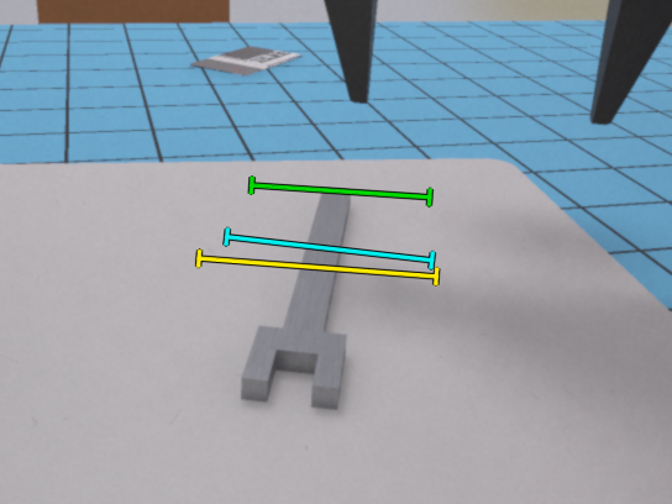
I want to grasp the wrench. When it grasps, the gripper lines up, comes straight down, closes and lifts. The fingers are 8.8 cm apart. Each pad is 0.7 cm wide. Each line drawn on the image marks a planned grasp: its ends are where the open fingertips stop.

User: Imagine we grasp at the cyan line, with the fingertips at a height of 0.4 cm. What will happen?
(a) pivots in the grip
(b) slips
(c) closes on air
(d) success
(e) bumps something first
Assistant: d
